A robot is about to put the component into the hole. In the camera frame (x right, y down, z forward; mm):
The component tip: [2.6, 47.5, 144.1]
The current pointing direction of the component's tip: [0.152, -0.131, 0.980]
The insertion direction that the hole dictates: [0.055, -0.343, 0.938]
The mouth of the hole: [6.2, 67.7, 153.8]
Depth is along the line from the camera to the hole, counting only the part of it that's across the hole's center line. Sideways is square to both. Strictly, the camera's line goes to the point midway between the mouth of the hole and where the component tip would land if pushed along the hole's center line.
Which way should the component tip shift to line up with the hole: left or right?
right

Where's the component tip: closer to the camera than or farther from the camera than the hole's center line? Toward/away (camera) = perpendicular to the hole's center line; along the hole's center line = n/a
closer

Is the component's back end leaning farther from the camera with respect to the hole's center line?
no

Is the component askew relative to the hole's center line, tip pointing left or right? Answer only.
right
